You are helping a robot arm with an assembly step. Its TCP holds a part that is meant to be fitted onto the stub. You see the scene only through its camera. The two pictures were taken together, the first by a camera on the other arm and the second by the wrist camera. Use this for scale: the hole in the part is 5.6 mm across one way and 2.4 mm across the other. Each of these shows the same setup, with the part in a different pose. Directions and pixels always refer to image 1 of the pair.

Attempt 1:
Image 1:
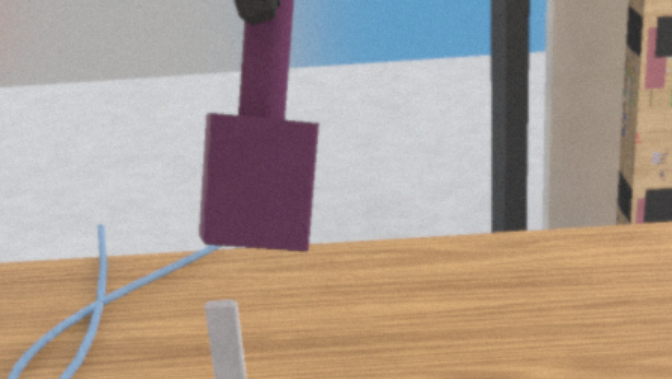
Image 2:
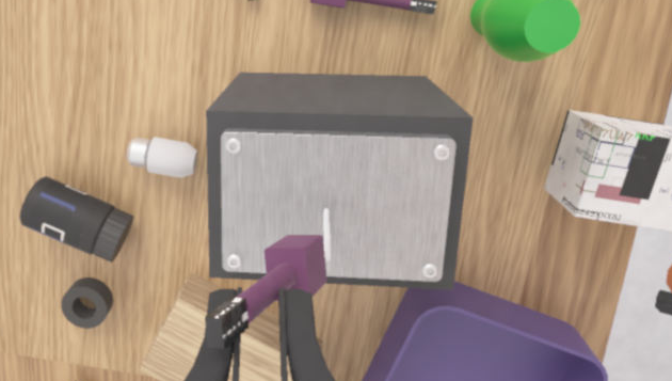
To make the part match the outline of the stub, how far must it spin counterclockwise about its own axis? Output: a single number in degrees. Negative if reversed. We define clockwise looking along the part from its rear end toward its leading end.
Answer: -9
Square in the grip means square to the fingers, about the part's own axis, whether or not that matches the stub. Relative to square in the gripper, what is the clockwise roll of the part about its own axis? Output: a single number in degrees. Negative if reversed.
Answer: -6
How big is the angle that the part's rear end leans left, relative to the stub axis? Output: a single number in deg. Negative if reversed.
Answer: -11
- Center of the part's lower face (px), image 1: (252, 244)
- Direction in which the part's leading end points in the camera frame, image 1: [-0.09, 0.98, 0.20]

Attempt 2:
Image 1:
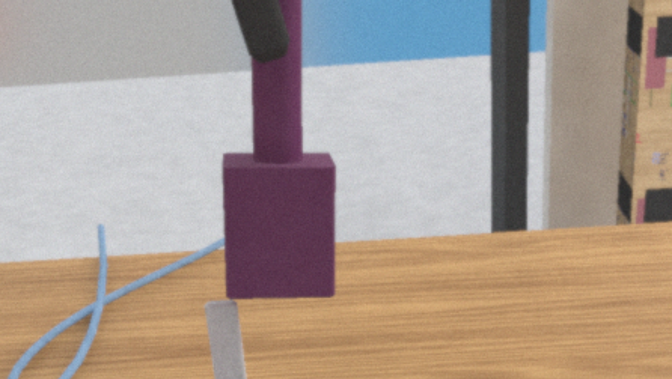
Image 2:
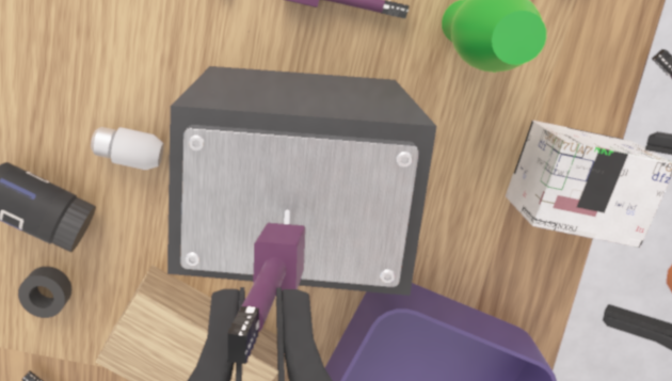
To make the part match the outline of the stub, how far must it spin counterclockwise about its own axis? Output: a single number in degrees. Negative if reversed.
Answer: -3
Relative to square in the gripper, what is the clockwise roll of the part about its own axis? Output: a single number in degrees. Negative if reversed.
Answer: 1
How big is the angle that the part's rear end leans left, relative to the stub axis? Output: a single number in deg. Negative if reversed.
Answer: -5
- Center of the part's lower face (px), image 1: (279, 286)
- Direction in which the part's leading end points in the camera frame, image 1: [-0.01, 0.94, 0.35]
